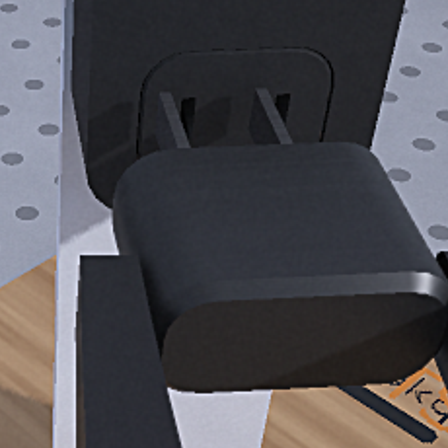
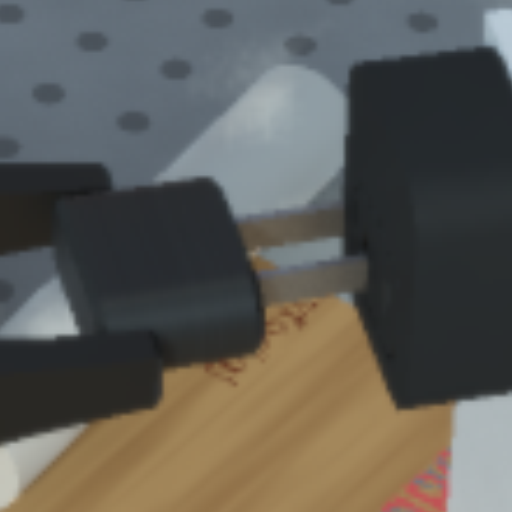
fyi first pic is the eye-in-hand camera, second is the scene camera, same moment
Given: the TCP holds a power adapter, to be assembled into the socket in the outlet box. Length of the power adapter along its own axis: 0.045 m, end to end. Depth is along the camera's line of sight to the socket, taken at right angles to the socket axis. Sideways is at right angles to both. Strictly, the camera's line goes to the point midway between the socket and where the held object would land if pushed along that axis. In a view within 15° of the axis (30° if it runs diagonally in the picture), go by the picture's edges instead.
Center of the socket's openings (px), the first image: (233, 117)
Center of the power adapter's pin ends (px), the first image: (209, 109)
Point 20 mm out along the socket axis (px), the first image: (266, 205)
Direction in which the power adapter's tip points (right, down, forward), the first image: [-0.06, -0.65, 0.76]
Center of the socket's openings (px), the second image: (375, 272)
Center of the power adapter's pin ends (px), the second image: (356, 244)
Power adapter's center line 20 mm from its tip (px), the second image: (231, 264)
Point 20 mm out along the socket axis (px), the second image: (249, 289)
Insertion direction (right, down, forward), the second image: [0.94, -0.16, 0.30]
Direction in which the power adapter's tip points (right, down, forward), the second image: [0.93, -0.18, 0.31]
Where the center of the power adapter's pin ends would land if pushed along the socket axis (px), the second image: (369, 242)
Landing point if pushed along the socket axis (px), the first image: (206, 101)
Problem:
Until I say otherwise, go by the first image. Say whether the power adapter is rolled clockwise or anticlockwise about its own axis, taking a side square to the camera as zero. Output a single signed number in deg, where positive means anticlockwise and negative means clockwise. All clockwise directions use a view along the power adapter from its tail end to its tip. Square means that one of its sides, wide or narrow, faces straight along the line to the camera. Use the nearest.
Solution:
-25
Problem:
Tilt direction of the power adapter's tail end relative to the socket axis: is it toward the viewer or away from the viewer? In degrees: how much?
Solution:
1° away
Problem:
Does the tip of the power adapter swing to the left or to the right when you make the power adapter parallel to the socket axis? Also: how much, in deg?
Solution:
1° right
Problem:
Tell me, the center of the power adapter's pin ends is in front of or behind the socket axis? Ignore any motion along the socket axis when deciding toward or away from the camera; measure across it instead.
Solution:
In front
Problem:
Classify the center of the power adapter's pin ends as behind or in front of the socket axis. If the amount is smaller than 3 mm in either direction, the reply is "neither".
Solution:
In front
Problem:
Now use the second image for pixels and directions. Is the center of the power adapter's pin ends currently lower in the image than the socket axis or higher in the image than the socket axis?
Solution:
Higher
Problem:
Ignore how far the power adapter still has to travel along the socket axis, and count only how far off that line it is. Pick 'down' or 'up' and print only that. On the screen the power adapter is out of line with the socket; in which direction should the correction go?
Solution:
down
